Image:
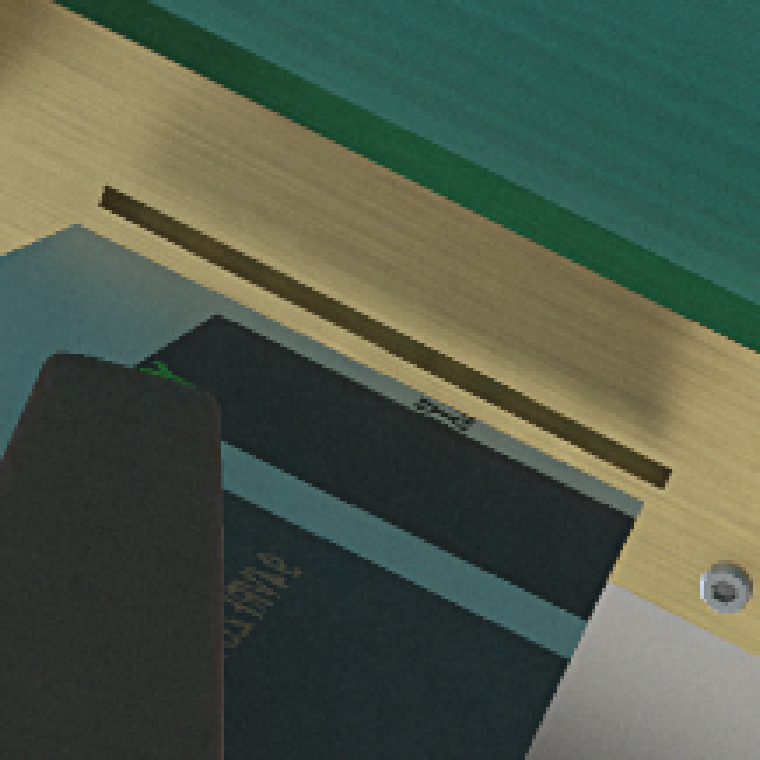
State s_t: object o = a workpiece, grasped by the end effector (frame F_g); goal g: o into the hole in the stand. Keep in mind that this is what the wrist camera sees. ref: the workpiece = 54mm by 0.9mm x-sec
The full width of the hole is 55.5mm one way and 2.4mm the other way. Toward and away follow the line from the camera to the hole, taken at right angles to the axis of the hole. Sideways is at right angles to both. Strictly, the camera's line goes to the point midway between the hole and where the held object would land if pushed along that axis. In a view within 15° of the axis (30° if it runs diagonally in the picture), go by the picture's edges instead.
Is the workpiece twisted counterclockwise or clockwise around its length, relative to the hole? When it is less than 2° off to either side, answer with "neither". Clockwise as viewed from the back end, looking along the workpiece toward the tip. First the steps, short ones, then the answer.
Across its tip, its midline runs from (90,234) to (628,498)
Matched to the hole, that would run from (91,232) to (627,500)
So it's rolled about 1° counterclockwise
=> neither

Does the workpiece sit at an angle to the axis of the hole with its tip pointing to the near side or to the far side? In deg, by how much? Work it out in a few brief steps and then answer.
If it were straight, the workpiece would be seen about 34° from end-on
It's seen about 17° from end-on
Its back end leans 34 - 17 = 17° to the near side, so its tip points to the far side
=> 17° to the far side

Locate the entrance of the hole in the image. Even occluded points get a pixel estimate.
(382,336)

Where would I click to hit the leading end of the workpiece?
(357,365)

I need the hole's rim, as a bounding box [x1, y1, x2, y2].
[98, 183, 673, 490]

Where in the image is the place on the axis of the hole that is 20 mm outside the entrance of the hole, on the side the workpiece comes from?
(300,444)

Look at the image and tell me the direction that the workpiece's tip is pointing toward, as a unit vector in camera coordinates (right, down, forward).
[0.18, -0.25, 0.95]

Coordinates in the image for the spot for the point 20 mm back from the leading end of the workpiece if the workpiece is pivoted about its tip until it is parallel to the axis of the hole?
(270,478)

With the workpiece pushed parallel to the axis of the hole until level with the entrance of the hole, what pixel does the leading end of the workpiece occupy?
(380,335)

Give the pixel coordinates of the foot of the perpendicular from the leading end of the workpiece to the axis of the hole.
(359,367)
